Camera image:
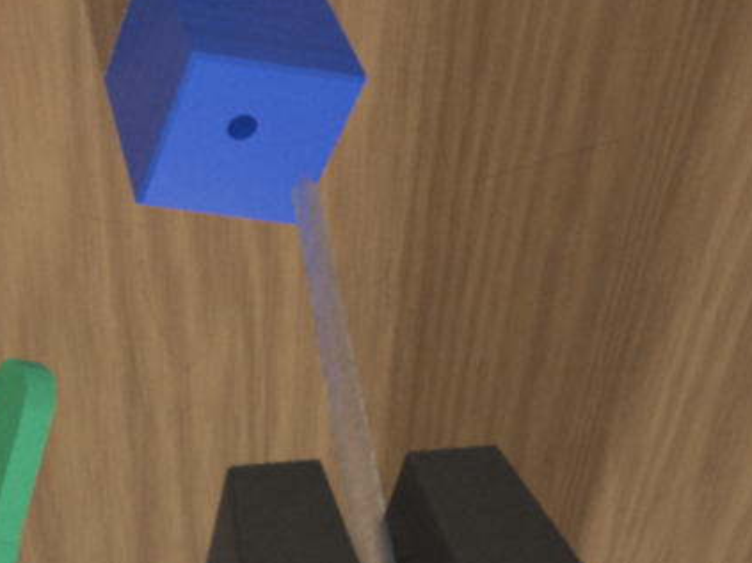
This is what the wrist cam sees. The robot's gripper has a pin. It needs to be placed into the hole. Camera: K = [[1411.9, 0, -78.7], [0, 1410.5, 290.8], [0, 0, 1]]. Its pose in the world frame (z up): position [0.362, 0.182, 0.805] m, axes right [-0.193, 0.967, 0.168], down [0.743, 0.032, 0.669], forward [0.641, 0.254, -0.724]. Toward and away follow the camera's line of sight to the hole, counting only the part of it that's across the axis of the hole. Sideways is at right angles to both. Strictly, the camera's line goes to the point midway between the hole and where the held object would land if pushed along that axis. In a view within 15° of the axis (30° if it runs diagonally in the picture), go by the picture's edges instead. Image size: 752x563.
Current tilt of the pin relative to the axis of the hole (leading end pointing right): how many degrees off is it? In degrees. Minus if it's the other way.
6
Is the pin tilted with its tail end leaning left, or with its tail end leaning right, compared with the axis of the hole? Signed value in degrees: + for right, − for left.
-6
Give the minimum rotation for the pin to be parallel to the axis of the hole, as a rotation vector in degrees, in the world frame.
[-12, 6, 1]
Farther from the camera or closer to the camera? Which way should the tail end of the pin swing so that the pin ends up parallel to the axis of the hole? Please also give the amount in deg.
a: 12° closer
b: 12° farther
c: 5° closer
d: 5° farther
b
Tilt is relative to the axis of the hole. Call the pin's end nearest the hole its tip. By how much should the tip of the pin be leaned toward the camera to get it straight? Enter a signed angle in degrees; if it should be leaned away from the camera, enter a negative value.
12°
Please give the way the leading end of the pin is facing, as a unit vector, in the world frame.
[0.10, 0.32, -0.94]
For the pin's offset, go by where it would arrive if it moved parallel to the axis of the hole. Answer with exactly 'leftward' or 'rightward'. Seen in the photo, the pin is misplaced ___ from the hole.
rightward
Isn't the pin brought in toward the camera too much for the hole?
No
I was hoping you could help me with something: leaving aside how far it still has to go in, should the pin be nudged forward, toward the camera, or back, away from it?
forward
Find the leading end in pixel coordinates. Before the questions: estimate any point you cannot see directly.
(302, 174)
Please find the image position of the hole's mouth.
(242, 127)
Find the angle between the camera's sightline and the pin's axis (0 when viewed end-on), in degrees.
29°
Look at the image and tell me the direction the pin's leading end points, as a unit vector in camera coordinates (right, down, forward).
[0.13, -0.55, 0.83]
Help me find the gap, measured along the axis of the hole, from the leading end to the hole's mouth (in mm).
9 mm
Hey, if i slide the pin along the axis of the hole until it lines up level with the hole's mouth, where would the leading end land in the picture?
(283, 129)
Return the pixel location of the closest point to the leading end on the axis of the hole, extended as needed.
(259, 172)
